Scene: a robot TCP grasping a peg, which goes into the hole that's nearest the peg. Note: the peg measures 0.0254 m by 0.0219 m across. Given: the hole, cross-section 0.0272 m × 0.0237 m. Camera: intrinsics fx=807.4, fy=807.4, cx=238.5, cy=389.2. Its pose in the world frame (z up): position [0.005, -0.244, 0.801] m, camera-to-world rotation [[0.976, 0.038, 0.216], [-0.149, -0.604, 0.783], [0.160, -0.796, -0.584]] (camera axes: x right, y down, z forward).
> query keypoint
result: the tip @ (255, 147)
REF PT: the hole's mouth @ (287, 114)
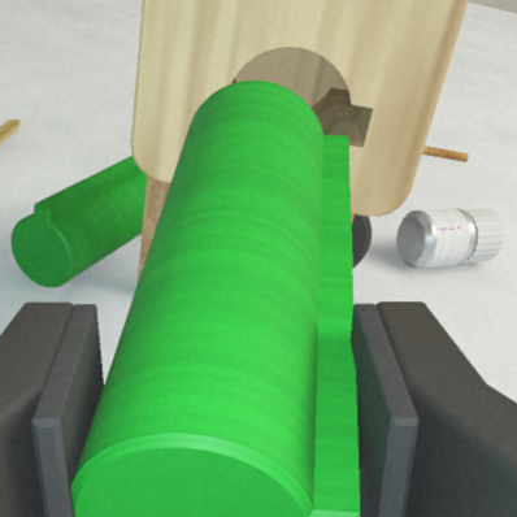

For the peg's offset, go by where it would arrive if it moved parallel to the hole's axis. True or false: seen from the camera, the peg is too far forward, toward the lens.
True

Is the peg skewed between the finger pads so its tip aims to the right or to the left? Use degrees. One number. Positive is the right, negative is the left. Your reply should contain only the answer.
6.0

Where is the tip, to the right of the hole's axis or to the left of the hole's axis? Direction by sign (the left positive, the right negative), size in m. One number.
0.0054

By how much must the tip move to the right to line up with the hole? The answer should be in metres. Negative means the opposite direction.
0.0054

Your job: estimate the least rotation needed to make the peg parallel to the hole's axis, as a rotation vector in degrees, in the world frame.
[-6, 1, 2]

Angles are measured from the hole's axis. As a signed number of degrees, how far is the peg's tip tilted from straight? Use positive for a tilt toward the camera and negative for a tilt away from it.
+5.2°

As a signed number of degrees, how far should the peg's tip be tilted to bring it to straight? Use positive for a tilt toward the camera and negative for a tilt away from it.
-5.2°

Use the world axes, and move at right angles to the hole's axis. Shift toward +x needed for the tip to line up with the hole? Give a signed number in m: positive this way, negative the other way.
0.0057

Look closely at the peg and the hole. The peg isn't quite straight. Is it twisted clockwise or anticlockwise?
anticlockwise

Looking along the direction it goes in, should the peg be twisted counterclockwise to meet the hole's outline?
No.

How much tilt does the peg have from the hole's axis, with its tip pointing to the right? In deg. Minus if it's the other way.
3.2

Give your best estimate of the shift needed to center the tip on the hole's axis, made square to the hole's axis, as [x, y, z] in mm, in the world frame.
[5.7, -1.1, -1.5]
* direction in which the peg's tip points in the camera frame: [0.09, -0.66, 0.75]

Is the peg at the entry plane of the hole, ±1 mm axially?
no
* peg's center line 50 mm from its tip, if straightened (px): (247, 305)
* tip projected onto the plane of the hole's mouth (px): (258, 100)
